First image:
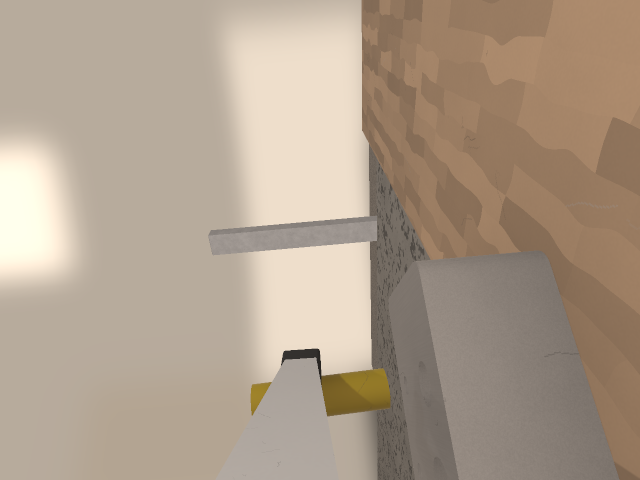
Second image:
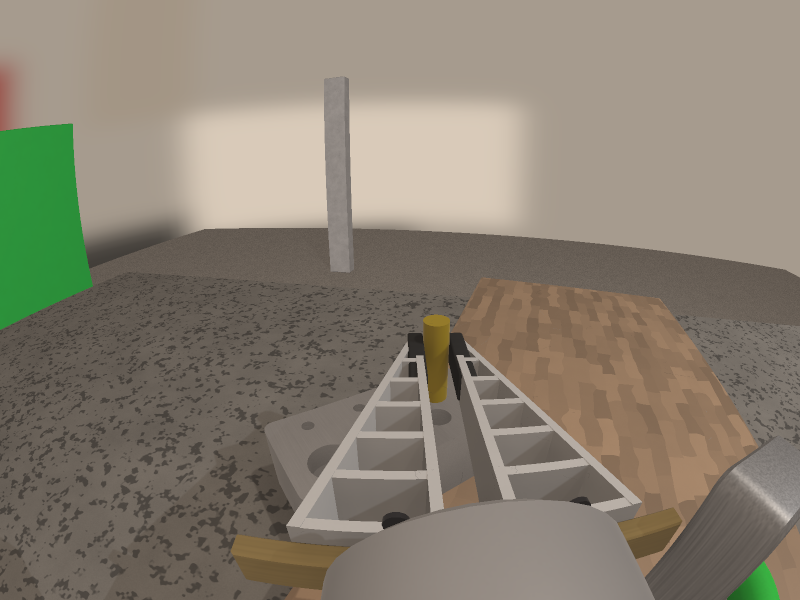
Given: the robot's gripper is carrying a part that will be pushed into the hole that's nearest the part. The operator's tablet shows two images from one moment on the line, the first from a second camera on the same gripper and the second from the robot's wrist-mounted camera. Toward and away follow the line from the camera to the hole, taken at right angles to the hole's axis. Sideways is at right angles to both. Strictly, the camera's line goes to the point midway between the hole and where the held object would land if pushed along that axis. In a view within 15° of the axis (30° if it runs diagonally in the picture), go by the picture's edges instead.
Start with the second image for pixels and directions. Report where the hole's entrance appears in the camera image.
(438, 416)

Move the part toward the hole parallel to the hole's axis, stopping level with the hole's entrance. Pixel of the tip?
(433, 413)

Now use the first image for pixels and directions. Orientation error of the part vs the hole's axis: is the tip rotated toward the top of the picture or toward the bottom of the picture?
up

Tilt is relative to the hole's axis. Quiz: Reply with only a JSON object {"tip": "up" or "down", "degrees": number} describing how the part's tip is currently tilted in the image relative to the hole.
{"tip": "up", "degrees": 2}

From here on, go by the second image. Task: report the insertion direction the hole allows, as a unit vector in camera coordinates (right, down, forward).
[0.01, 0.94, 0.35]

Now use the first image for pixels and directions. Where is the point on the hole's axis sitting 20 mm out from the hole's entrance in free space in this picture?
(358, 389)

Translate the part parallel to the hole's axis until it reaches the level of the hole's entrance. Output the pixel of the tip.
(422, 384)

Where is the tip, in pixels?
(385, 388)

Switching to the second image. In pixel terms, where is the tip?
(434, 395)

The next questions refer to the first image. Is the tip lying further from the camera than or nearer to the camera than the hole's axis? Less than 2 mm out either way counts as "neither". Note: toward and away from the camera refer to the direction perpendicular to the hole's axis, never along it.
further

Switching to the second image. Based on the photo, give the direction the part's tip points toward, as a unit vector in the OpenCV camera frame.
[0.02, 0.92, 0.39]

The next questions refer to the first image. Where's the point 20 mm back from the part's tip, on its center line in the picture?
(321, 396)

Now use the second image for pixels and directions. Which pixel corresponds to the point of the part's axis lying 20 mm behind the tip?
(435, 361)

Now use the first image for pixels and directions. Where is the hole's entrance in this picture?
(424, 383)
